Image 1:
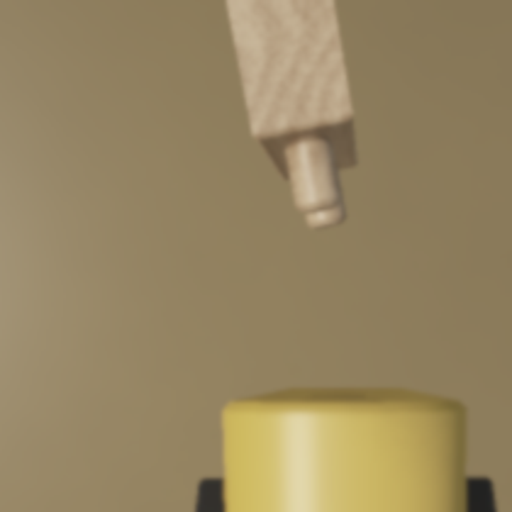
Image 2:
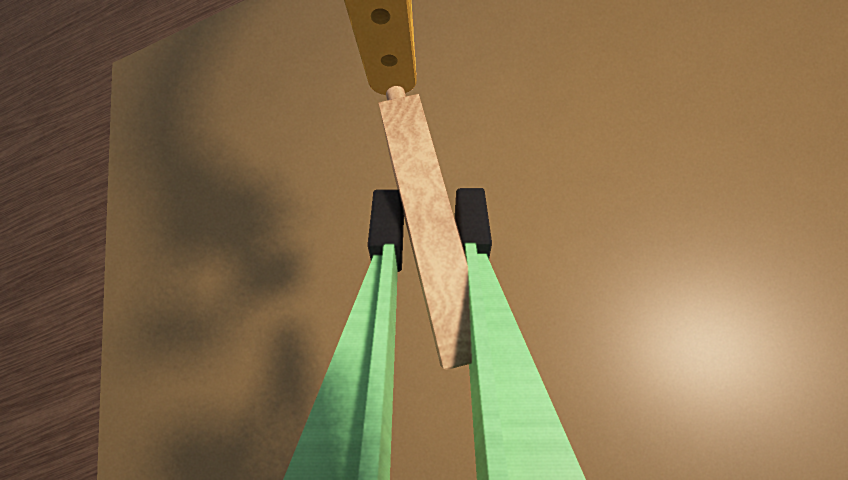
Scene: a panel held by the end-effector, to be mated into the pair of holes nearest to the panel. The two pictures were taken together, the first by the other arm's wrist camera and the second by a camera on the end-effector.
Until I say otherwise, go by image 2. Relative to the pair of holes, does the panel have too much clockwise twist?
Yes.
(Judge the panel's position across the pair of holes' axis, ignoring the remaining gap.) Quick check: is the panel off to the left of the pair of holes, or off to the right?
It's off to the right.
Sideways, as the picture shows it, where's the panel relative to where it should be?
Too far right
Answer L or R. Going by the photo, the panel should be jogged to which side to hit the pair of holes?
L
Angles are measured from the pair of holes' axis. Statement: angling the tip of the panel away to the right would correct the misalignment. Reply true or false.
true
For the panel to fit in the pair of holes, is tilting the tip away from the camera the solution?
No
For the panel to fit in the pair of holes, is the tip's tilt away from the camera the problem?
Yes
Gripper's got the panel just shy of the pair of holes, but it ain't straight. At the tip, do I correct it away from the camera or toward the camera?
Toward
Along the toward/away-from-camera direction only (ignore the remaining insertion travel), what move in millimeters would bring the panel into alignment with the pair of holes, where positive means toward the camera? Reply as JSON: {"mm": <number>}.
{"mm": 5.3}
